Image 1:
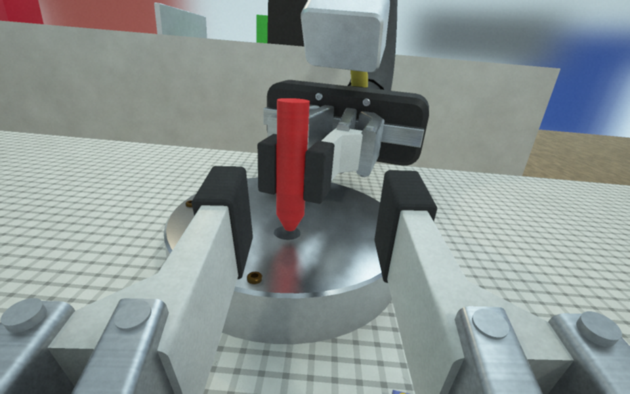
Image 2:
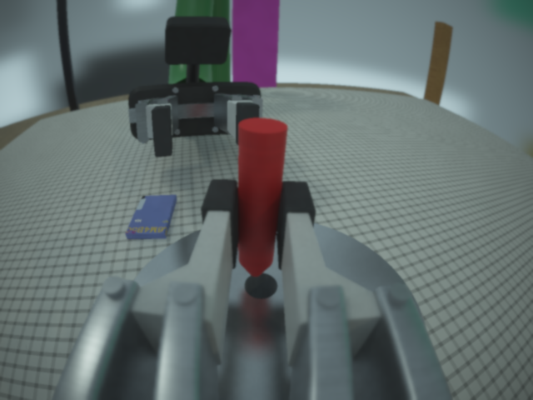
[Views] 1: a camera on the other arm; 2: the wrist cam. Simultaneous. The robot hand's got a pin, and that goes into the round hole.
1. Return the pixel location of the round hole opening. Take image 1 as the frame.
(287,232)

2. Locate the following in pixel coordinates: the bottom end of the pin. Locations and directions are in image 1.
(290,228)

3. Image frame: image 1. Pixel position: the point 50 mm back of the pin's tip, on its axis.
(292,128)

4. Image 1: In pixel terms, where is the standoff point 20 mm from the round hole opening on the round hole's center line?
(289,197)

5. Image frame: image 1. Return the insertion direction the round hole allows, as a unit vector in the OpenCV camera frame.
[-0.08, 0.91, 0.41]

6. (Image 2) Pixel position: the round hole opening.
(261,285)

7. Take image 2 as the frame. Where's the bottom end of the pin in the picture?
(255,271)

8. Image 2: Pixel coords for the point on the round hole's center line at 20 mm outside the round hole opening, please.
(262,253)

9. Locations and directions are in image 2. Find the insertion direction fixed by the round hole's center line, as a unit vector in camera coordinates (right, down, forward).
[-0.02, 0.82, 0.58]

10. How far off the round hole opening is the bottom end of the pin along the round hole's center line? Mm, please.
5.0 mm

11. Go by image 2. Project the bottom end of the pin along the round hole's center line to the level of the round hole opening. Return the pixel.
(255,278)

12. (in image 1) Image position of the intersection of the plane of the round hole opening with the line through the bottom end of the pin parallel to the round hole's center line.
(289,236)

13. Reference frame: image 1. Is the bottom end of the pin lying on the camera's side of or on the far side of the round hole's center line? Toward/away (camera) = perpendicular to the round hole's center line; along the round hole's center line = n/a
Camera's side

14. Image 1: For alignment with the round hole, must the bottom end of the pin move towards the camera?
No

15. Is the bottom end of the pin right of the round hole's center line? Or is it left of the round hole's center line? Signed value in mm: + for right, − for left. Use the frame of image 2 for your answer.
-2.6

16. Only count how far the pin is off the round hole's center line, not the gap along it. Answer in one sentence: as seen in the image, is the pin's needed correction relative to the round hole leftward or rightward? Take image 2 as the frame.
Its needed correction is rightward.
